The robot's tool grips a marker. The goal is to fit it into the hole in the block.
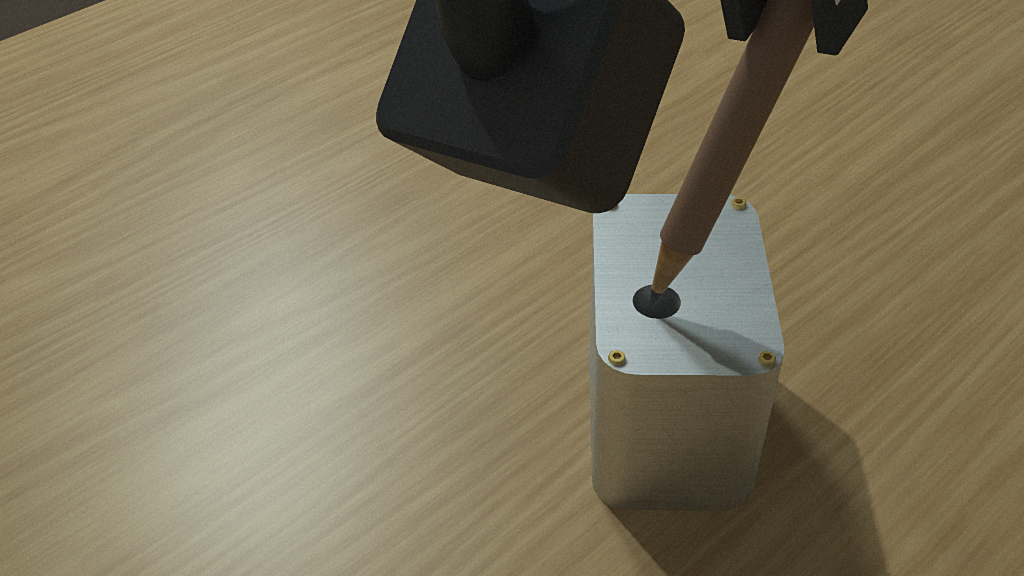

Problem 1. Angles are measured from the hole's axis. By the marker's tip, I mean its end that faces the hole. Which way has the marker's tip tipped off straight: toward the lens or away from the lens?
Toward the lens, by 8.1°.

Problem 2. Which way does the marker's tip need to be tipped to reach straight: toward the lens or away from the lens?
Away from the lens, by 8.1°.

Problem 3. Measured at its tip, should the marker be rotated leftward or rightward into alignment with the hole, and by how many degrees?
Rightward, 16.6°

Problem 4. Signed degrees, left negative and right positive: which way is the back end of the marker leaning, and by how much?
+16.6°

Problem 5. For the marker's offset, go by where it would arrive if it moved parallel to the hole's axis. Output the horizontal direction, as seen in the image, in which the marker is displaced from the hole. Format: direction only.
left

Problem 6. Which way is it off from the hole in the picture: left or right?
Left

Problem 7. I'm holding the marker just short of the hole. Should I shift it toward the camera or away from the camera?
I should shift it away from the camera.

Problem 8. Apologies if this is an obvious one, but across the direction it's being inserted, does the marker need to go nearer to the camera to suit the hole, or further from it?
further
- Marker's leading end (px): x=650, y=304
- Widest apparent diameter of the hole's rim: 48 px
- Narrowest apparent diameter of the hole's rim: 34 px
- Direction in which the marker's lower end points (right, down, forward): [-0.27, 0.74, 0.62]
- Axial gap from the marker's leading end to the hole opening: 2.1 mm
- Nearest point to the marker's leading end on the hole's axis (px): x=657, y=296
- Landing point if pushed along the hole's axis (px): x=649, y=309
